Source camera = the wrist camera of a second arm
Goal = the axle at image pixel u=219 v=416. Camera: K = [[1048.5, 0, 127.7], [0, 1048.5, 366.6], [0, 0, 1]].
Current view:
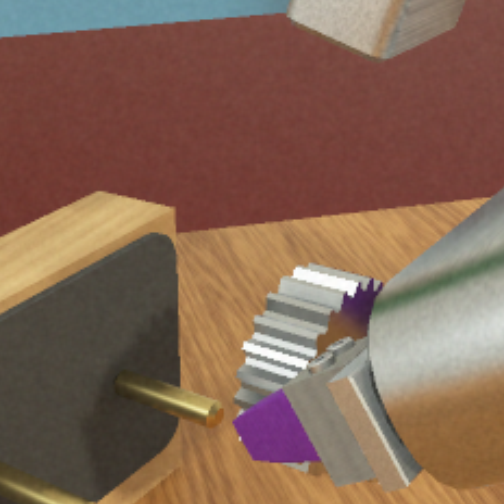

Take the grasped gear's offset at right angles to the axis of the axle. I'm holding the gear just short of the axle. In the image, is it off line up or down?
up
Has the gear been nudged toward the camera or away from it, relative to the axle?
Toward it
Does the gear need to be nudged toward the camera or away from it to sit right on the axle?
Away from it
